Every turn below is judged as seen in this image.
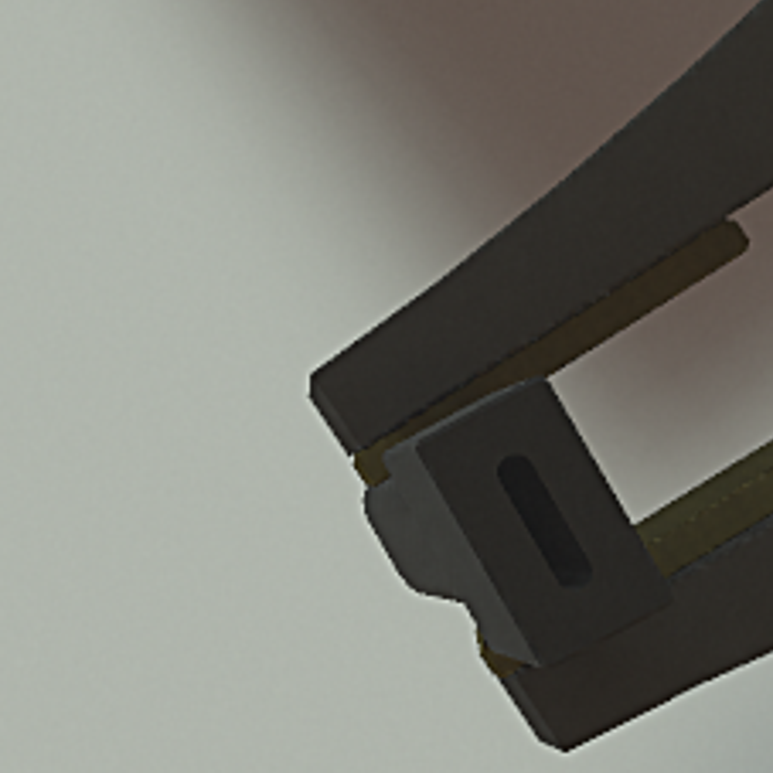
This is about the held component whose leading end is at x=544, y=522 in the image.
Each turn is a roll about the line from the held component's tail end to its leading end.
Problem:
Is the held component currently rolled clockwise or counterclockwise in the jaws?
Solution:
clockwise
